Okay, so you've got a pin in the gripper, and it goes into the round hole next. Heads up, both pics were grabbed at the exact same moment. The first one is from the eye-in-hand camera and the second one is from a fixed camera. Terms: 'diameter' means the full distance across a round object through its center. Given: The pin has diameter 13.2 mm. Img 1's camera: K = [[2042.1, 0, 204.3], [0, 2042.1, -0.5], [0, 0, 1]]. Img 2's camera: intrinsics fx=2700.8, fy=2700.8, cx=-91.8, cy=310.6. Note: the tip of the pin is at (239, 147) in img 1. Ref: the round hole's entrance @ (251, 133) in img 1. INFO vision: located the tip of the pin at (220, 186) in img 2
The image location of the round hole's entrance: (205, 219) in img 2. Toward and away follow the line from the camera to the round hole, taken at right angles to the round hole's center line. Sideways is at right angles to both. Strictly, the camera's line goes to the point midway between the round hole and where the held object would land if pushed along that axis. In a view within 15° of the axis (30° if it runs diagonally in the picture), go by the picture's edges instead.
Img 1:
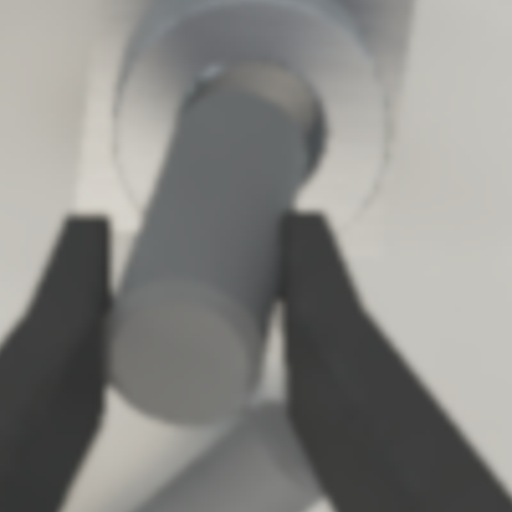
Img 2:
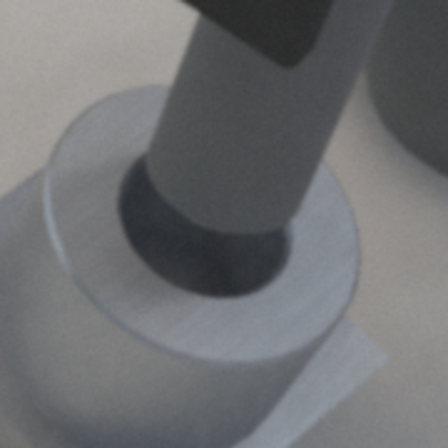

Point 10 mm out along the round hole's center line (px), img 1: (255, 161)
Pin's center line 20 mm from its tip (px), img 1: (212, 242)
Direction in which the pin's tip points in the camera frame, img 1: [0.13, -0.34, 0.93]
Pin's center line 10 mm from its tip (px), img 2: (257, 95)
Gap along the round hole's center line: 2.9 mm
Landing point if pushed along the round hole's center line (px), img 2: (208, 205)
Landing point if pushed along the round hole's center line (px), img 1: (238, 140)

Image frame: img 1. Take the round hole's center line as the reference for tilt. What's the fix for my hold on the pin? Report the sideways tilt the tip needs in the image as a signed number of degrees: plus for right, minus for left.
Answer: -9°

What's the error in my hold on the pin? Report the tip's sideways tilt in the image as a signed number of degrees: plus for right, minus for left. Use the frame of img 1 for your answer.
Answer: 9°

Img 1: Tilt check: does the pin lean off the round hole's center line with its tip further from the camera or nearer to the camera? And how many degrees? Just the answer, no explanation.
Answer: 8° nearer

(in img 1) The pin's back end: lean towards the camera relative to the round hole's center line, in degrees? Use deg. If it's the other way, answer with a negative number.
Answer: -8

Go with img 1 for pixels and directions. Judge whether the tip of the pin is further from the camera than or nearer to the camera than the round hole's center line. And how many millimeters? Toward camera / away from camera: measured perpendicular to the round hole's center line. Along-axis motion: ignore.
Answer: 0.5 mm further
